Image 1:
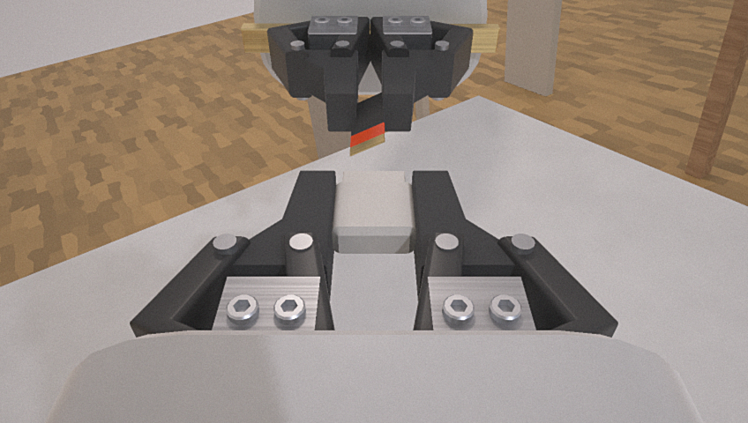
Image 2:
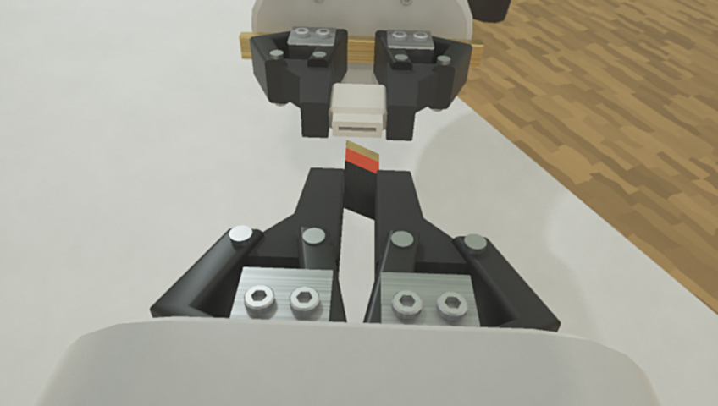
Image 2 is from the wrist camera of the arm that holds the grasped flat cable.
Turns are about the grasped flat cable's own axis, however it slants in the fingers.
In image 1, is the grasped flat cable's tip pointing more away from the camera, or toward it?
Toward
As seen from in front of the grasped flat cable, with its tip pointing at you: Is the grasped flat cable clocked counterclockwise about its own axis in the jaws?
Yes
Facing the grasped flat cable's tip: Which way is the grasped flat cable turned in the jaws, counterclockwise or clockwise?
Counterclockwise
